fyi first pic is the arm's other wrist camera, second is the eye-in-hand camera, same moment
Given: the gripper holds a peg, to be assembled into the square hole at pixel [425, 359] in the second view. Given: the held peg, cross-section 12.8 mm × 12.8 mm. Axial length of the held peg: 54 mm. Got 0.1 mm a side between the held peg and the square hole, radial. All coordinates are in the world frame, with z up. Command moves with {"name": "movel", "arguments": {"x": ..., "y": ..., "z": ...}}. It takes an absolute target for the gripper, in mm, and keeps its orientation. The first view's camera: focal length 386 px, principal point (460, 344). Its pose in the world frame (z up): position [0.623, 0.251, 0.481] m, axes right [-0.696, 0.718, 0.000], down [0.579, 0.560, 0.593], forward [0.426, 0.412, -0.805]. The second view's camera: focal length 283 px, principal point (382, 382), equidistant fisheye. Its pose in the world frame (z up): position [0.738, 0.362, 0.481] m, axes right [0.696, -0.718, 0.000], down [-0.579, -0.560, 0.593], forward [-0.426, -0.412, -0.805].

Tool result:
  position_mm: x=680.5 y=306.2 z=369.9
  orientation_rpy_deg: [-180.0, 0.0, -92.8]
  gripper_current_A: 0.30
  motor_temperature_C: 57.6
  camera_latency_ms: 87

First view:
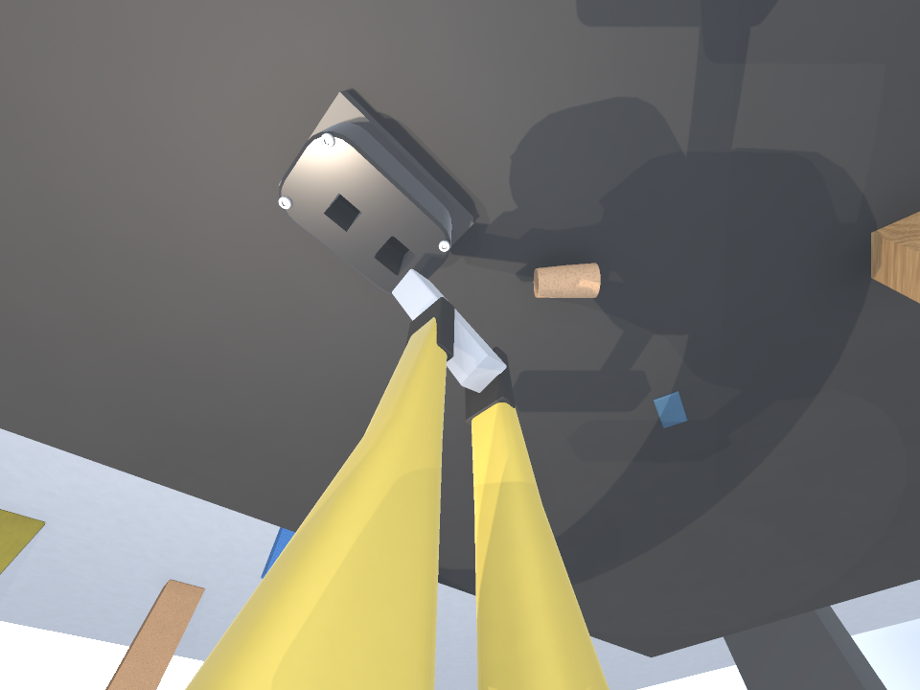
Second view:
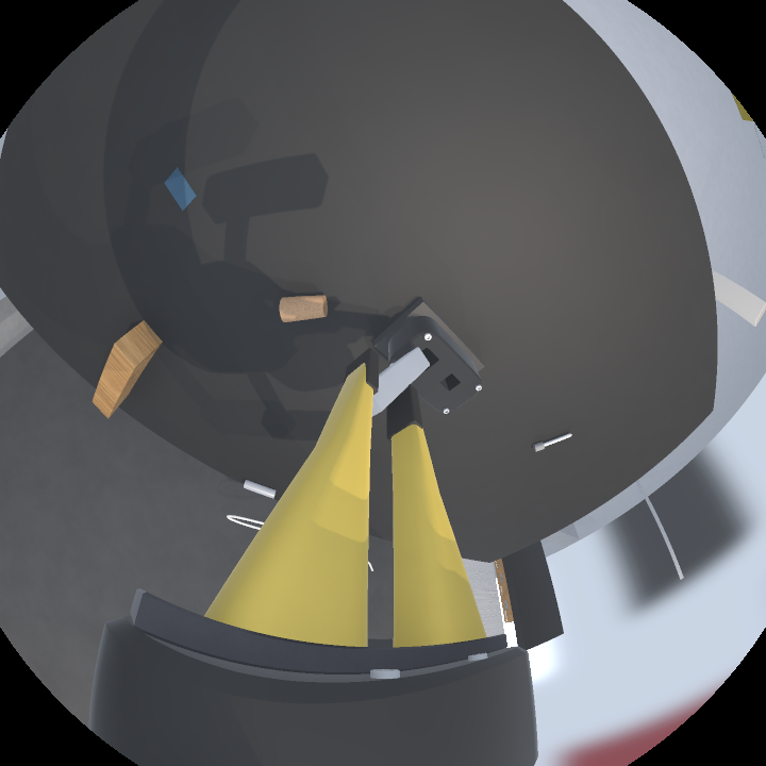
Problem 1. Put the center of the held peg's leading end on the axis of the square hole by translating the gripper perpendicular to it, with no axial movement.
{"name": "movel", "arguments": {"x": 680.6, "y": 295.3, "z": 369.9}}
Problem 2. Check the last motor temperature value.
57.6 C
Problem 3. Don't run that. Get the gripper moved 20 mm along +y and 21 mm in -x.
{"name": "movel", "arguments": {"x": 659.5, "y": 326.2, "z": 369.9}}
